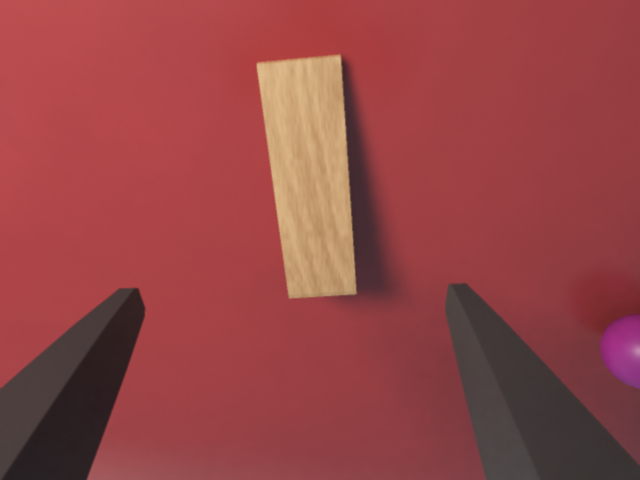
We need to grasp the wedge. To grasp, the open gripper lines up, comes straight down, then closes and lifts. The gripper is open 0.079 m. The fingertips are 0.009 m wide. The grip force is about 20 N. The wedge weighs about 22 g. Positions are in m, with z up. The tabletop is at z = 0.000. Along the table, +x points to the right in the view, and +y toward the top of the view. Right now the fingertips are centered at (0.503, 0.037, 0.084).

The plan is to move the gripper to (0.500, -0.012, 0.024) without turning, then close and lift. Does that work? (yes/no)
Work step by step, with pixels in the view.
Open fingertips: (206, 288) and (389, 285)
Their height above the table: 0.024 m
Way in: clear.
Between the pads: nothing. They close 0.003 m short of it.
Answer: no

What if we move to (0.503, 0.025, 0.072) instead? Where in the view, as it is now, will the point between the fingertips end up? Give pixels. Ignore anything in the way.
(296, 299)

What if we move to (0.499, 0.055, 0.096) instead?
(267, 269)

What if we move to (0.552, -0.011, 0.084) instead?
(451, 409)

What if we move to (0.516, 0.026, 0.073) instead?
(342, 299)

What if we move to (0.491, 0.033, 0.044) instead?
(265, 223)

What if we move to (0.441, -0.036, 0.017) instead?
(176, 313)

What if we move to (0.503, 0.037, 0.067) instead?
(296, 256)

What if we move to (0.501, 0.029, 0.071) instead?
(288, 286)
